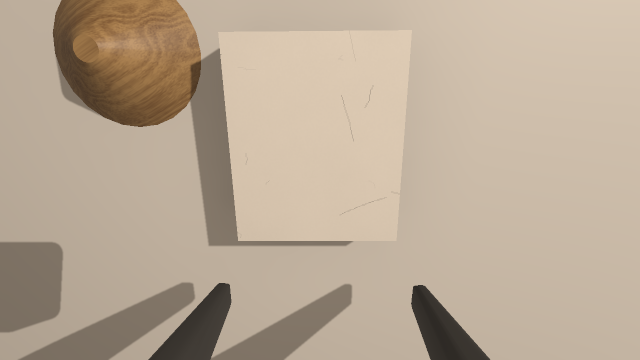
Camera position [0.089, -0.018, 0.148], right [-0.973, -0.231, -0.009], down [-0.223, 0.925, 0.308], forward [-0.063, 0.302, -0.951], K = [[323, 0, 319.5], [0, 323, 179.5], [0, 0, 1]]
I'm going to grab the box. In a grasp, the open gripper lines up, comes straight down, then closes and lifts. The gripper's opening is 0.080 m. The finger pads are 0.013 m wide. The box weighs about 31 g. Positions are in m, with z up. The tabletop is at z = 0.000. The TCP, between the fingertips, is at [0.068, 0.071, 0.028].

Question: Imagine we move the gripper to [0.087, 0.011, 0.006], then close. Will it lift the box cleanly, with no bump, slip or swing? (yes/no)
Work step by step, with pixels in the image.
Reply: Open fingertips: [222, 142] and [401, 144]
Their height above the table: 0.006 m
Way in: clear.
The fingers overlap it by 0.015 m from their tips.
Width at the pads: 0.069 m
Once gripped, the pads press on it head-on.
Weight: about 31 g
Center of mass: [316, 141], 0.002 m horizontally from the middle of where it's gripped
The pads can hold that.
Answer: yes

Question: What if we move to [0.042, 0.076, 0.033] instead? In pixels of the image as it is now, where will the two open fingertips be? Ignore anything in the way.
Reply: [284, 321] and [467, 323]

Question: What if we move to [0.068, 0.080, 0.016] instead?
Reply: [236, 293] and [400, 294]
